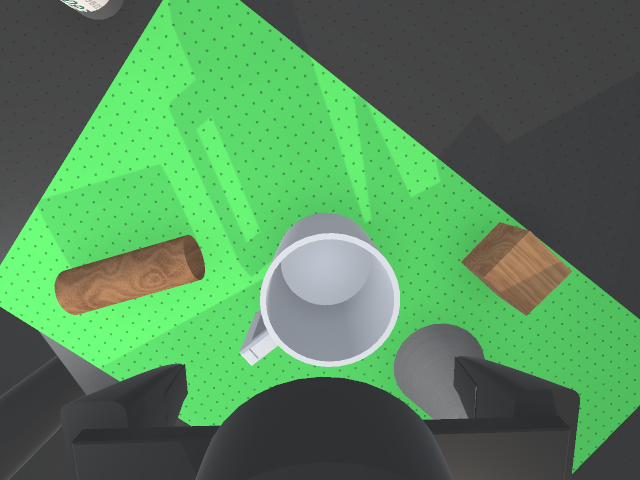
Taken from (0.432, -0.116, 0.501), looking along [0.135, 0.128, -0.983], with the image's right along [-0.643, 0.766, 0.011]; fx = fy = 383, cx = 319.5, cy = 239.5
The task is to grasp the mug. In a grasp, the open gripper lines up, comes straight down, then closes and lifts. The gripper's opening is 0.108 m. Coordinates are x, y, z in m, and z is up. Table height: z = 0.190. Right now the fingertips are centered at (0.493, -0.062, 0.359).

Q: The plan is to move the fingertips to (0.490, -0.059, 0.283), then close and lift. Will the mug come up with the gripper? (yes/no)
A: yes
